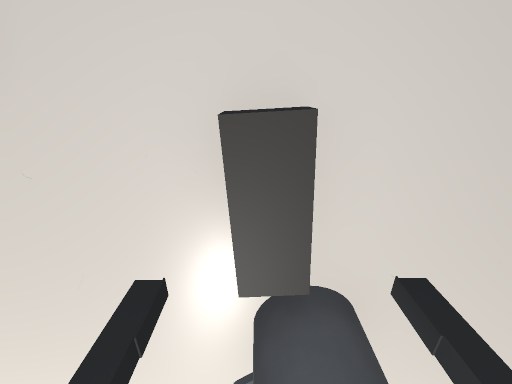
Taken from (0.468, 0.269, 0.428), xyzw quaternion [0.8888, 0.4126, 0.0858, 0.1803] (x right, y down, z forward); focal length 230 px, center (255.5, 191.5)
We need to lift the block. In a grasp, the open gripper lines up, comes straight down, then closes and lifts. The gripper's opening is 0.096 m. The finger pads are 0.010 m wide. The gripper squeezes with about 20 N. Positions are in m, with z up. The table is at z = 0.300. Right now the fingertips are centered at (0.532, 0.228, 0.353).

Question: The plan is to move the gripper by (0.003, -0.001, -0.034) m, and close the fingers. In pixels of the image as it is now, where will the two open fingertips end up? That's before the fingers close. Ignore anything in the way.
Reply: (190, 243) and (359, 242)

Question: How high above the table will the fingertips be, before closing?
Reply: 0.019 m

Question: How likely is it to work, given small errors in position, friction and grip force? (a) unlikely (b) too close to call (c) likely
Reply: c

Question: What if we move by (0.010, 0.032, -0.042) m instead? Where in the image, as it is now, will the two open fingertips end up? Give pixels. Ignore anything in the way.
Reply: (243, 211) and (411, 210)
